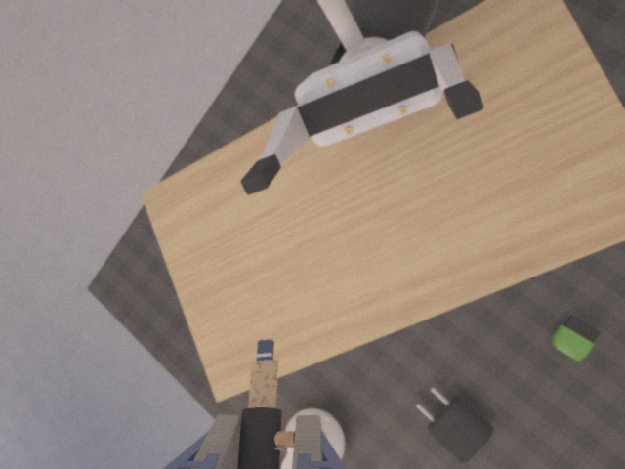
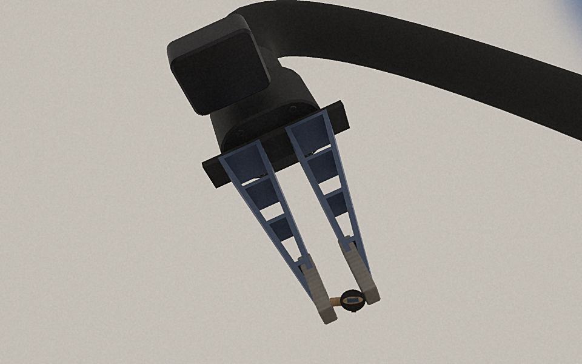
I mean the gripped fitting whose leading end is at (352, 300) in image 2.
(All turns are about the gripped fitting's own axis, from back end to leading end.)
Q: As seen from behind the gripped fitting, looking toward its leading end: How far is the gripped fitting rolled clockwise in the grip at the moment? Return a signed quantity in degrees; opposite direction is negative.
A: -19

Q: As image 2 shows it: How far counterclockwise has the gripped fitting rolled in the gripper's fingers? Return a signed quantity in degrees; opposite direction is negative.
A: -19

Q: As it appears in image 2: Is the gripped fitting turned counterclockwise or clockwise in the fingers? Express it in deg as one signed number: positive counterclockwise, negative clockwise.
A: -19
